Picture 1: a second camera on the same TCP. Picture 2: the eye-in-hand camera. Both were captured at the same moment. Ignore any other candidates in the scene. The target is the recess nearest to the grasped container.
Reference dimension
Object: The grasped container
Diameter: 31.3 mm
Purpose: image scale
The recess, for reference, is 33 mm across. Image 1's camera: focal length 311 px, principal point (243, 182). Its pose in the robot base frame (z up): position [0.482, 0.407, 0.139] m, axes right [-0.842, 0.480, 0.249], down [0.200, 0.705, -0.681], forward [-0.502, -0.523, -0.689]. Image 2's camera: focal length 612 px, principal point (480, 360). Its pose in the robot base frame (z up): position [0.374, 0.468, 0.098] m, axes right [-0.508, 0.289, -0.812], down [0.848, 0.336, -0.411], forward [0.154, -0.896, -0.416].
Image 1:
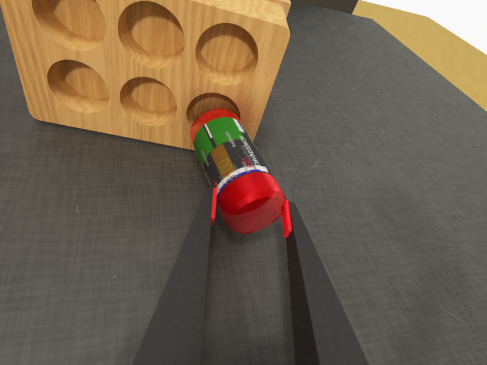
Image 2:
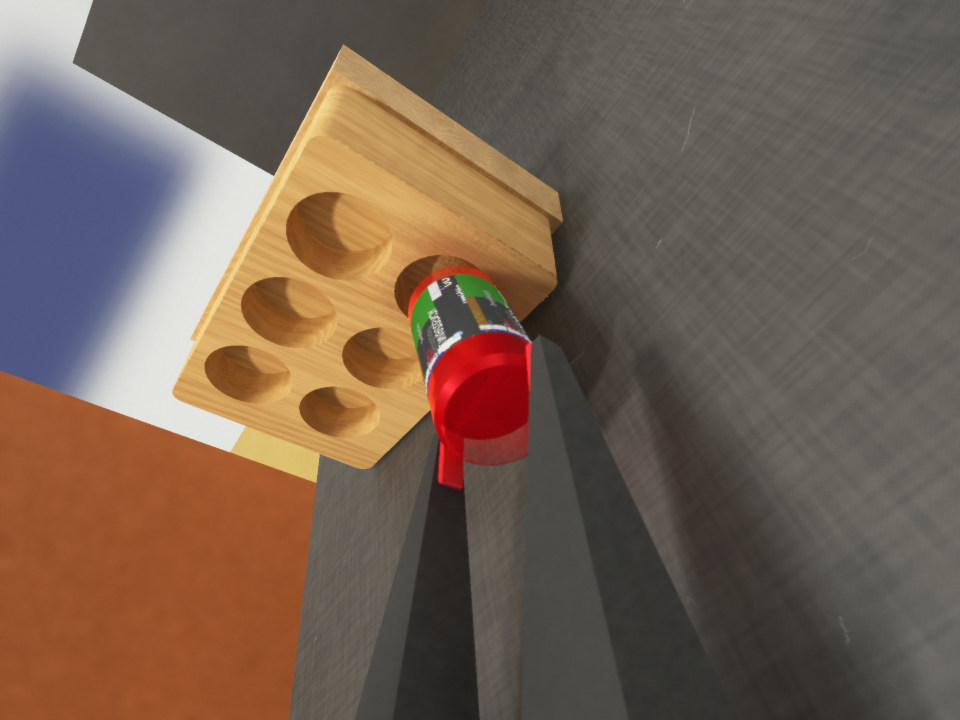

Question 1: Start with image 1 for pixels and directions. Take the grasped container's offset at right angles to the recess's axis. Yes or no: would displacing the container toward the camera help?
Yes
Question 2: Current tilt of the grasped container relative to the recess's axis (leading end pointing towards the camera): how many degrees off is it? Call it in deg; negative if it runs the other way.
0.6
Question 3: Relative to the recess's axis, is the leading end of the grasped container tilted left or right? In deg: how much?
left, 21.6°
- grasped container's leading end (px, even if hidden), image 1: (214, 128)
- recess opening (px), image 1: (213, 117)
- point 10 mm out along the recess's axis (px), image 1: (212, 126)
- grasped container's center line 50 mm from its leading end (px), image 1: (244, 188)
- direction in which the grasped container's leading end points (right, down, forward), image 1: [-0.36, -0.71, 0.60]
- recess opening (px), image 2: (442, 295)
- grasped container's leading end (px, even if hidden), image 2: (454, 309)
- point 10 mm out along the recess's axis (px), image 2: (441, 314)
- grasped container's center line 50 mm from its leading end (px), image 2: (485, 380)
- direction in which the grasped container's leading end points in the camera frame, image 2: [-0.20, -0.44, 0.87]
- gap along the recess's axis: 0.65 cm
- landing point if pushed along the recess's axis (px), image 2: (455, 297)
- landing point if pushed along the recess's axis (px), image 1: (215, 122)
